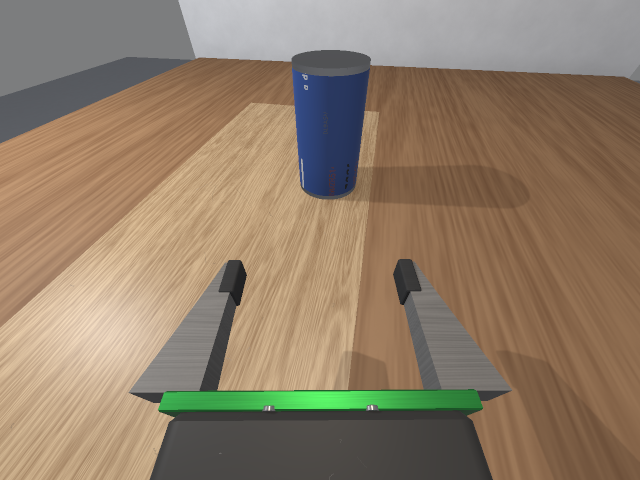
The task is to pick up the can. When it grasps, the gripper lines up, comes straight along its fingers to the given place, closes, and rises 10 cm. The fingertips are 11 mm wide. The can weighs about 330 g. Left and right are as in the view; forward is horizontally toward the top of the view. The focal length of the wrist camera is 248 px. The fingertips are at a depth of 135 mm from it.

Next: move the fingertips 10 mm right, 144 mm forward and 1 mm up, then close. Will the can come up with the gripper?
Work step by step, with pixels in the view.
Open fingertips: [286, 143] and [374, 142]
Their height above the table: 62 mm
Way in: clear.
The fingers overlap it by 6 mm from their tips.
They meet a corner or a slope.
That's too steep for friction to hold.
Answer: No
